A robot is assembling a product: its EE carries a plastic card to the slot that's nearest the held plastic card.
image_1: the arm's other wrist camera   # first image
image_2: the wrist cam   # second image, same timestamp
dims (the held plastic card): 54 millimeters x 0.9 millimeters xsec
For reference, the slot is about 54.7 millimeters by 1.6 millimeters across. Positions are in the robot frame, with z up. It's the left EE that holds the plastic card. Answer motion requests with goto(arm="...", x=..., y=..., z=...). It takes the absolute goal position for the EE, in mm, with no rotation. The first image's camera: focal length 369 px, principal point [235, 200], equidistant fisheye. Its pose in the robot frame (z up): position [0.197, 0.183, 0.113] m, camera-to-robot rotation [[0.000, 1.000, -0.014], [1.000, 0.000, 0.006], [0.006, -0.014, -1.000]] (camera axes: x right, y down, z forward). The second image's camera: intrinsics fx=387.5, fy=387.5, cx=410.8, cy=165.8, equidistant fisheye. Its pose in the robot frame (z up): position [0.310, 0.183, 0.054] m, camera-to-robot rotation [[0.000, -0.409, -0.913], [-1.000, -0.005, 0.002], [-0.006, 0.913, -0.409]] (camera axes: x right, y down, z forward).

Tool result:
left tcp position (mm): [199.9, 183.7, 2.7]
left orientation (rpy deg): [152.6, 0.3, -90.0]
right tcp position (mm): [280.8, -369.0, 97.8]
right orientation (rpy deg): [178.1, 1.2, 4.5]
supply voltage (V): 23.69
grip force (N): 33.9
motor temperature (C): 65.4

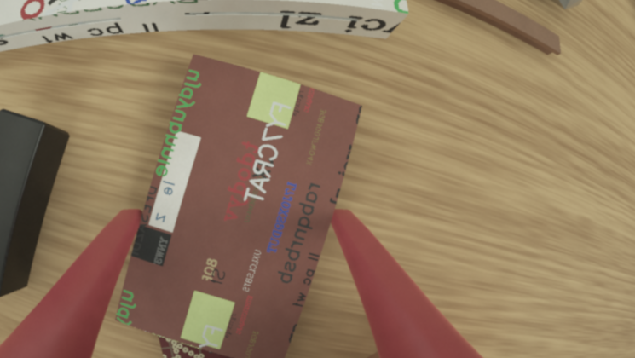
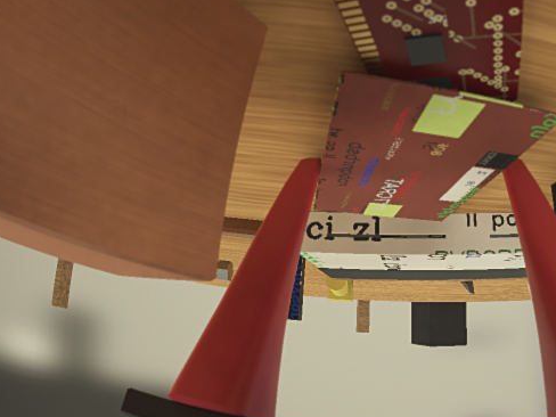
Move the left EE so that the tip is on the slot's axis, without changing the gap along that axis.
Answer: goto(arm="left", x=199.9, y=182.3, z=6.6)
